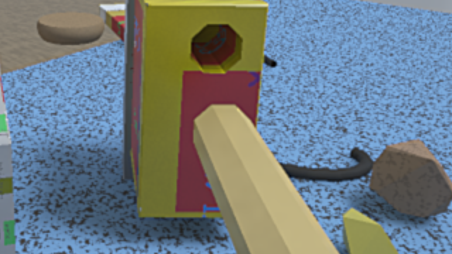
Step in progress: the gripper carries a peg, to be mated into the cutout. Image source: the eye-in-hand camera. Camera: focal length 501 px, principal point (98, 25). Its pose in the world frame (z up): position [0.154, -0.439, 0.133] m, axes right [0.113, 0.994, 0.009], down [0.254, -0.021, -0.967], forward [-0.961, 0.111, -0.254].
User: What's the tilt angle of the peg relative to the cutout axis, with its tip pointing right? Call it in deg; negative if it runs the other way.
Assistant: 0

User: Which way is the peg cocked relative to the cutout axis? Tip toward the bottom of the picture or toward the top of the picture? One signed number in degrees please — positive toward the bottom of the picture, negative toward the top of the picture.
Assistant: 0

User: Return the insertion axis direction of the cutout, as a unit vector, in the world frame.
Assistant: [-0.99, 0.11, 0.00]

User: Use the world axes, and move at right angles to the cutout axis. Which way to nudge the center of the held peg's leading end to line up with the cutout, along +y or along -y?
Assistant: +y

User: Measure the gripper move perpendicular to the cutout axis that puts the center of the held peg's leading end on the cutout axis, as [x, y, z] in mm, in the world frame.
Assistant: [0.4, 3.4, 15.1]

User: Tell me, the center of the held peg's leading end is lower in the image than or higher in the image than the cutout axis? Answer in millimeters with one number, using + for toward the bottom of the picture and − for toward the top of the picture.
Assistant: 15

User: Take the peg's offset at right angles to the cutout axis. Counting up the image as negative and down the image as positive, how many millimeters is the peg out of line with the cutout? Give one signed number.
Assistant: +15 mm

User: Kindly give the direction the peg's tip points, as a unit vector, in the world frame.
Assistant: [-0.99, 0.11, 0.00]
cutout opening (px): (216, 48)
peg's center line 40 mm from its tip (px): (270, 224)
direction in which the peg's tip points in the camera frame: [0.00, -0.25, 0.97]
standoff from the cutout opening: 26 mm
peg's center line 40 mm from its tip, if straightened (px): (270, 224)
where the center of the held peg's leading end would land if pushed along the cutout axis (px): (202, 93)
